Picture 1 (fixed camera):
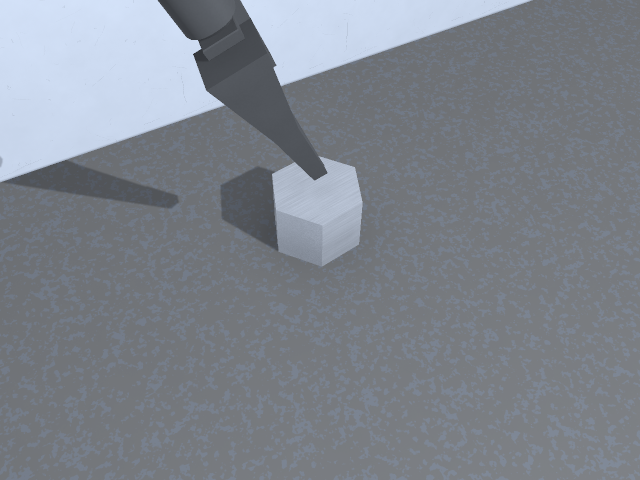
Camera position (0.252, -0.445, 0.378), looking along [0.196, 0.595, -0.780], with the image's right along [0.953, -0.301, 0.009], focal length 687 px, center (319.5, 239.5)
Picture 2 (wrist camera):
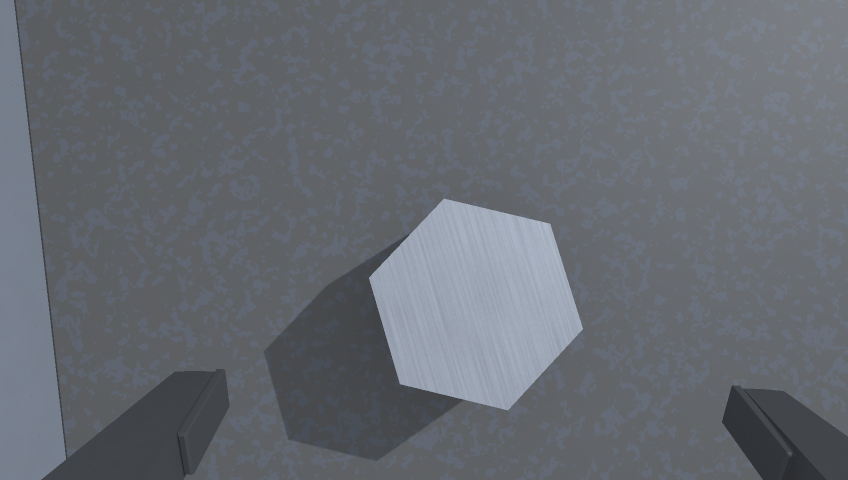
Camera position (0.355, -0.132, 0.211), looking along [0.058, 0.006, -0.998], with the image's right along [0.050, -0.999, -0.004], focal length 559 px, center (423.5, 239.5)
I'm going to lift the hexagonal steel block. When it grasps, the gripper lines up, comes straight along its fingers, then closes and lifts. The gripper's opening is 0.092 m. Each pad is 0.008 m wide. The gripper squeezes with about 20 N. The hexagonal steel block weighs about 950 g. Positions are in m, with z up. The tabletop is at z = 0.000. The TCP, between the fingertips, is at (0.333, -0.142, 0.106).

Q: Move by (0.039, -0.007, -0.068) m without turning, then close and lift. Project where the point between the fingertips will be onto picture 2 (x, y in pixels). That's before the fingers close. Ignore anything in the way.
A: (485, 222)

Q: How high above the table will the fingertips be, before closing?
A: 0.038 m

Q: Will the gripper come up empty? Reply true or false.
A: true

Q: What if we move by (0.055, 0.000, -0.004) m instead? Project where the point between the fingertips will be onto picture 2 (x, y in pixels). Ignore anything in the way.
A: (487, 106)
